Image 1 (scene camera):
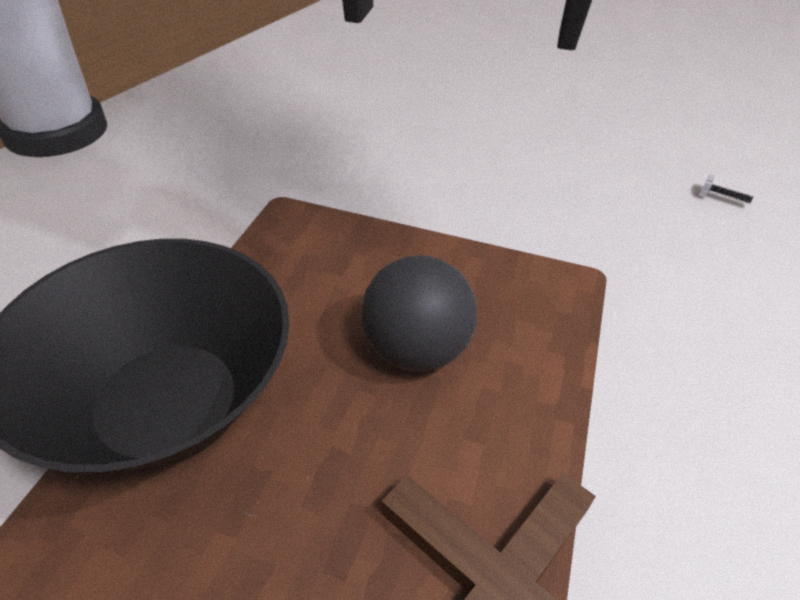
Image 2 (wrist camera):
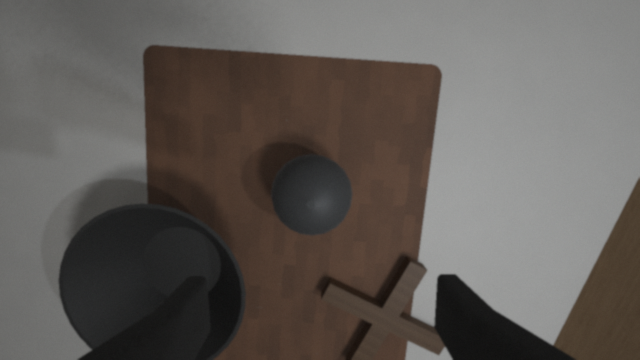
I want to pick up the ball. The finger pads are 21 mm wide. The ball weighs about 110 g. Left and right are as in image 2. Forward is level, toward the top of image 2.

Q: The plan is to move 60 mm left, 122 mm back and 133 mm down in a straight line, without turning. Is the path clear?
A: Yes.
